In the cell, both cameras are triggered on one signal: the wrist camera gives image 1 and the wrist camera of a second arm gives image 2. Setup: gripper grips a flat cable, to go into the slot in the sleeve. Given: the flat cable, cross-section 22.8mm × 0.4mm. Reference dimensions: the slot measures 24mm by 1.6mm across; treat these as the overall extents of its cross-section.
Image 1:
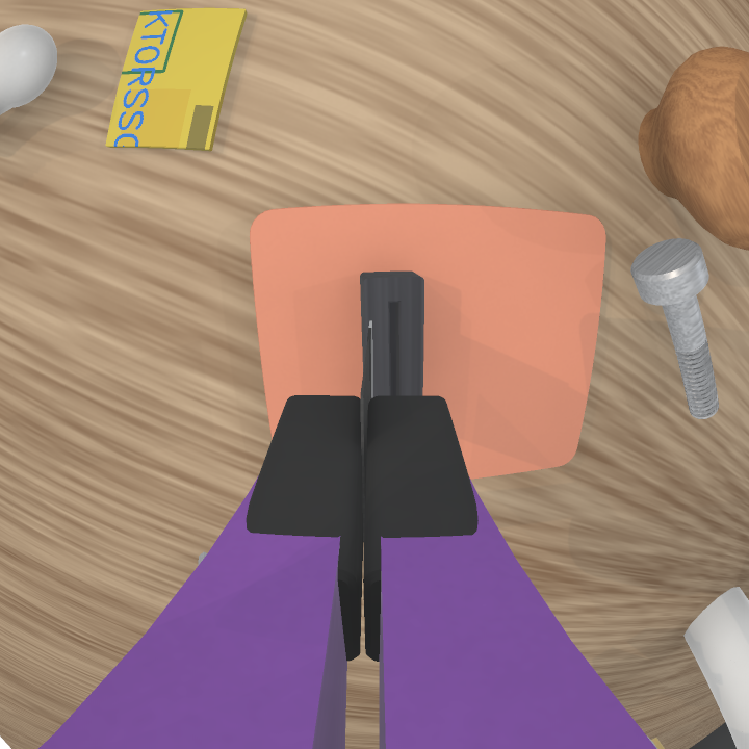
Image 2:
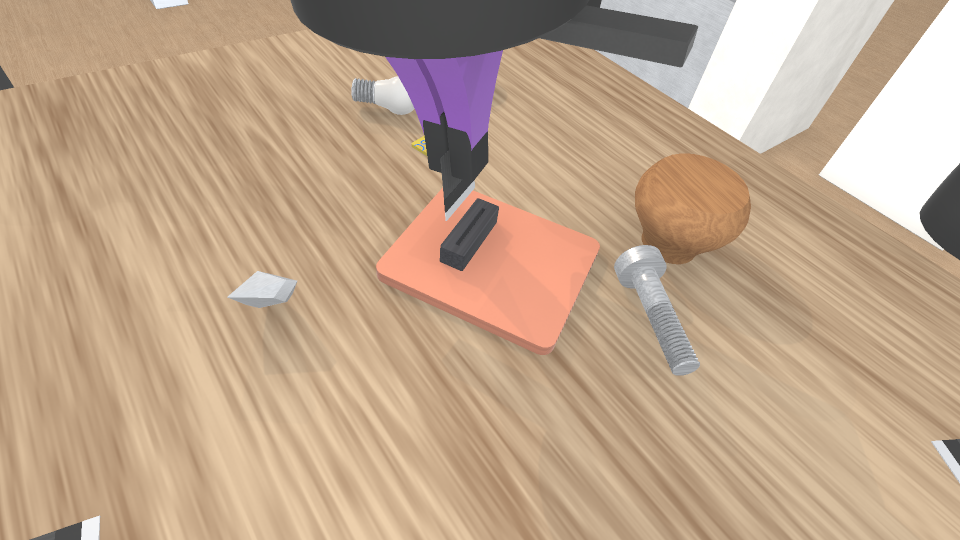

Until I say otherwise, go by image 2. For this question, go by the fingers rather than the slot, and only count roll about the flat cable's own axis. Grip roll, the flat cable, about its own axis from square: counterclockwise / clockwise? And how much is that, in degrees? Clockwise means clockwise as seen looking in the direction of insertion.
0 degrees
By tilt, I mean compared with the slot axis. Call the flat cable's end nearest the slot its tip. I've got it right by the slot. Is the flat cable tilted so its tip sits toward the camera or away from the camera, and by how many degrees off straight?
Tip toward the camera, 3°
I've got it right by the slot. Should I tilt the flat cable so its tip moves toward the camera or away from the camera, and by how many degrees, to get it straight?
Tip away from the camera, 3°
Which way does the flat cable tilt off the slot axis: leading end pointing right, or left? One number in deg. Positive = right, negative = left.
7
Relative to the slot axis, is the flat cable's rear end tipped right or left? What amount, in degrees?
7 degrees left
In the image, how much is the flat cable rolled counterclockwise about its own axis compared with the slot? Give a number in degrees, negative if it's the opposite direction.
-1
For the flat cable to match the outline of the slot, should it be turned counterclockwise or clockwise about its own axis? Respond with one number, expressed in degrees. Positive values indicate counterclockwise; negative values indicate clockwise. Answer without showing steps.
1
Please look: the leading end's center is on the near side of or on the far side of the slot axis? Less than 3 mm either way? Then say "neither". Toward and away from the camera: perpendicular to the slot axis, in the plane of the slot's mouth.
neither
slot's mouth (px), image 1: (395, 368)
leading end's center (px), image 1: (371, 391)
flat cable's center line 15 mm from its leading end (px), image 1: (368, 438)
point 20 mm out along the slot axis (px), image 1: (417, 418)
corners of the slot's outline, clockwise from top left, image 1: (389, 302), (399, 302), (399, 426), (391, 427)
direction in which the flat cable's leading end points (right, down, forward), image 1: [0.02, -0.36, 0.93]
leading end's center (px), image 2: (460, 203)
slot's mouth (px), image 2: (471, 225)
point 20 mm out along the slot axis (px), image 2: (475, 186)
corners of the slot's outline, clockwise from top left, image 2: (482, 207), (485, 208), (458, 245), (455, 243)
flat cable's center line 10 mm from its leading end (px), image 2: (459, 182)
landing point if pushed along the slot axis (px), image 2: (459, 221)
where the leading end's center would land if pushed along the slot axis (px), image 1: (366, 370)
